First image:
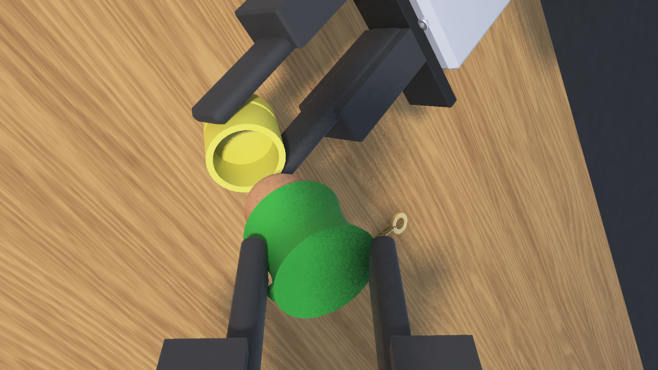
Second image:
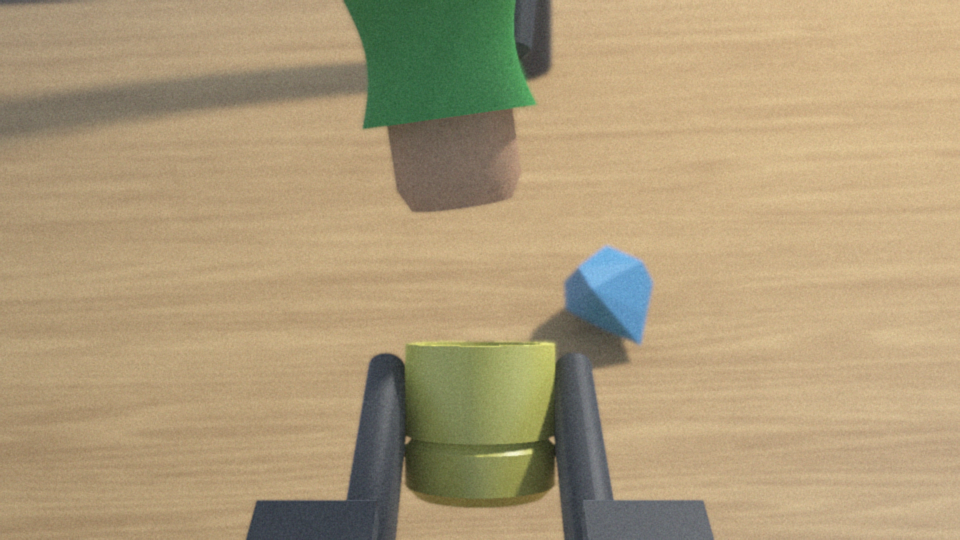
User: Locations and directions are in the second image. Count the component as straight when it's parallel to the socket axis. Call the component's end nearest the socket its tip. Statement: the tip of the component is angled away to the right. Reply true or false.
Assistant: true
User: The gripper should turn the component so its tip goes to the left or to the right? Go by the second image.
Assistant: So the tip goes to the left.
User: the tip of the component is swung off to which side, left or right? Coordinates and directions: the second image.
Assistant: right
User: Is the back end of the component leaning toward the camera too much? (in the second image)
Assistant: Yes
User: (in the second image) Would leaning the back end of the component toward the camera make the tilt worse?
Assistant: Yes
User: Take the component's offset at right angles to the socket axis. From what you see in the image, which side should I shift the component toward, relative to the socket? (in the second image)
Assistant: The right
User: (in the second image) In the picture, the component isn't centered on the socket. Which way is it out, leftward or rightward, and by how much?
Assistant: Leftward, 3.1 mm
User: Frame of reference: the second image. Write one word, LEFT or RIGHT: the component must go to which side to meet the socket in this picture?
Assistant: RIGHT
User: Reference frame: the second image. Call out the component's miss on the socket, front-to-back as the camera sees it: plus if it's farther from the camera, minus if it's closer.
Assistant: -5.3 mm
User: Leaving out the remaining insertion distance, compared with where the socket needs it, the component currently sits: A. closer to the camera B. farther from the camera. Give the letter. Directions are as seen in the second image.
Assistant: A
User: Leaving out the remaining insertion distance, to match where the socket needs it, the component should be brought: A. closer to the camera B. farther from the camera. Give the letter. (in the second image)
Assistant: B
